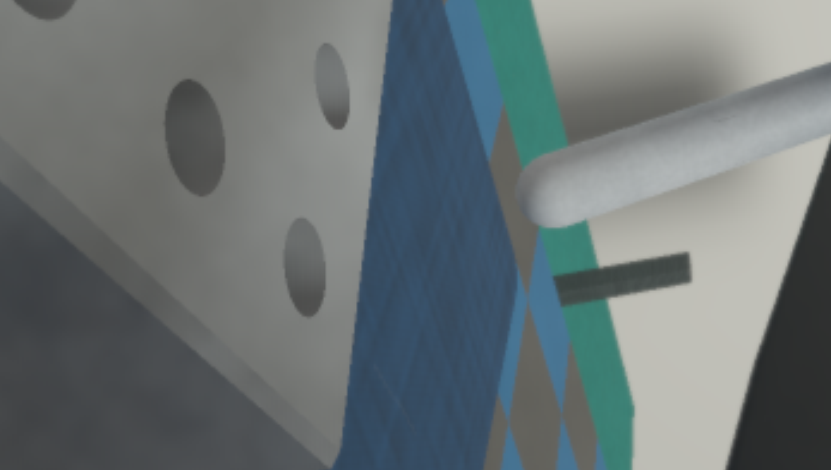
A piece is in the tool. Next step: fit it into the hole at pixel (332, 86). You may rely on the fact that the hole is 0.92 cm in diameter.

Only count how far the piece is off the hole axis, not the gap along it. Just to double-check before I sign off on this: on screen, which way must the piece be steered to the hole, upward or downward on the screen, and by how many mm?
Upward, 15.2 mm
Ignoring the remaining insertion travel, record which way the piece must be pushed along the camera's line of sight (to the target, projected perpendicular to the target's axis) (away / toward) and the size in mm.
Toward, 1.2 mm
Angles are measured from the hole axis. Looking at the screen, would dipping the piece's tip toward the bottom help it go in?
No
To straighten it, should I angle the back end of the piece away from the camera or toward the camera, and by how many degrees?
Toward the camera, 11 degrees
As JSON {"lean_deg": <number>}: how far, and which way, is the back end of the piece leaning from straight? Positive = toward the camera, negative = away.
{"lean_deg": -11}
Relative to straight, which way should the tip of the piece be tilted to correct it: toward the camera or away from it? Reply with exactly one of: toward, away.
away
